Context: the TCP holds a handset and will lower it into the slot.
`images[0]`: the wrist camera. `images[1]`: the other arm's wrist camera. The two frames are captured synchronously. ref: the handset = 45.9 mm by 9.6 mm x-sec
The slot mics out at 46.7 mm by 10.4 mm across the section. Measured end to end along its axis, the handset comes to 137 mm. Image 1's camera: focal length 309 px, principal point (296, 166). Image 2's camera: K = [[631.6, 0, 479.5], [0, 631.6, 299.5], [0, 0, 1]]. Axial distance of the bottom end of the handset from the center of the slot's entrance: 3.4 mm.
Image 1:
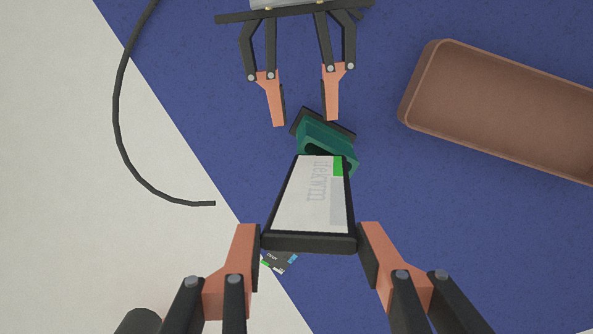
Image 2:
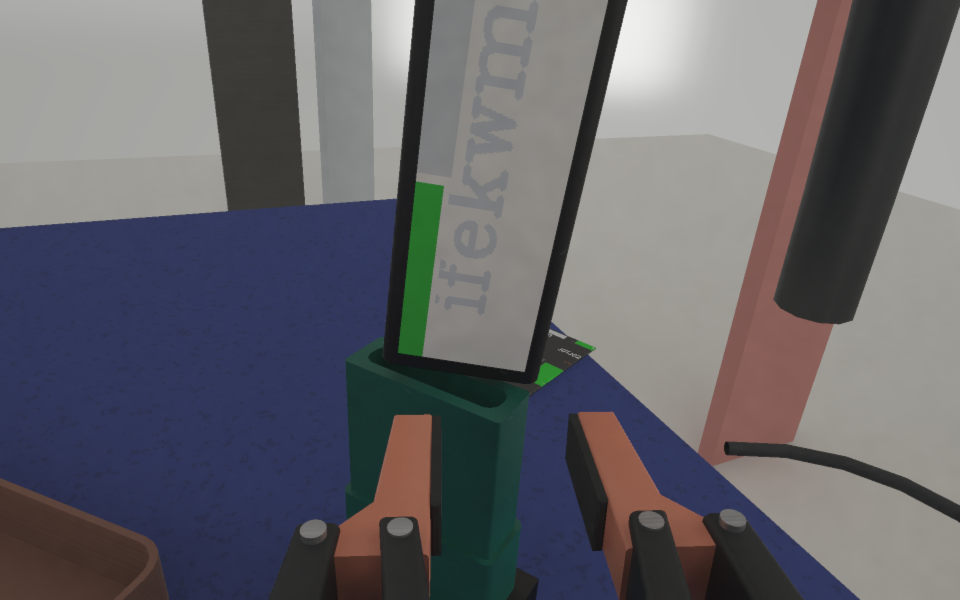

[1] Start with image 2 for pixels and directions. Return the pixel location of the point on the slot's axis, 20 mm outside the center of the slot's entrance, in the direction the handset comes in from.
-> (436, 315)
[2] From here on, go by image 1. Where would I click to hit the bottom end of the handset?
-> (320, 159)
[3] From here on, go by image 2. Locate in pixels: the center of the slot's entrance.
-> (434, 375)
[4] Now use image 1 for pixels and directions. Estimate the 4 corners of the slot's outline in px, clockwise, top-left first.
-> (308, 140), (353, 164), (347, 174), (302, 150)
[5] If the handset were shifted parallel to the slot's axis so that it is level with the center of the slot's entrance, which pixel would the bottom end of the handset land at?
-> (319, 158)
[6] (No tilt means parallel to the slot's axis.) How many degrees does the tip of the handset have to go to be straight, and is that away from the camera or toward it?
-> 4°, toward the camera
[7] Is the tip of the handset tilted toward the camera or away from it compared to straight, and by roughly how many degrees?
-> Away from the camera, 4°
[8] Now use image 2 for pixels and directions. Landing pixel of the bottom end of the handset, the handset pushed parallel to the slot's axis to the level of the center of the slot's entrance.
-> (459, 376)
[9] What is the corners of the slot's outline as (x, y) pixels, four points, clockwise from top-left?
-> (362, 358), (383, 344), (512, 393), (494, 411)
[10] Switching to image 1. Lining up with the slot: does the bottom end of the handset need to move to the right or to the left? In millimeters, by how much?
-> right, 7.4 mm
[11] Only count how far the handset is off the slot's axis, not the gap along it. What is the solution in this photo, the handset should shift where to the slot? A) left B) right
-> B
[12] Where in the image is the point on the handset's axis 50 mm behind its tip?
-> (317, 179)
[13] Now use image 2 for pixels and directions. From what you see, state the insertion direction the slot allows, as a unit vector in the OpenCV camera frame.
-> [-0.06, 0.90, 0.44]
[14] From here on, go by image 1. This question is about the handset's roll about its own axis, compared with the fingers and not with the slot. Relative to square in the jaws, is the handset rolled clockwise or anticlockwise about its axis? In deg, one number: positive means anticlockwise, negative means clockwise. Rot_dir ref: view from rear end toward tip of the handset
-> 1
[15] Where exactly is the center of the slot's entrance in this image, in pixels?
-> (328, 157)
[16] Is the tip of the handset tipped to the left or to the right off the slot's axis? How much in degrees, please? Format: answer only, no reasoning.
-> right, 5 degrees
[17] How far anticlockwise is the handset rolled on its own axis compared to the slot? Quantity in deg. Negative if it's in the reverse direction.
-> 29
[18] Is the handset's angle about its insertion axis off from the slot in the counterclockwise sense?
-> Yes.
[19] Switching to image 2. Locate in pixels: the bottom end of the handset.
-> (460, 367)
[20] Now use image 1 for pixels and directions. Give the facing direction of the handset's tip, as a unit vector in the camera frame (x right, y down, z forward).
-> [0.11, -0.31, 0.94]
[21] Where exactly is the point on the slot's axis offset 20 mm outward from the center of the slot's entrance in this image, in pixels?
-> (330, 165)
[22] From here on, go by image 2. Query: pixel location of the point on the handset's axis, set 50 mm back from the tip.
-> (486, 208)
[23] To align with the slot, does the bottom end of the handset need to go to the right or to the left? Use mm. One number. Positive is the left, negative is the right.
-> 7.4
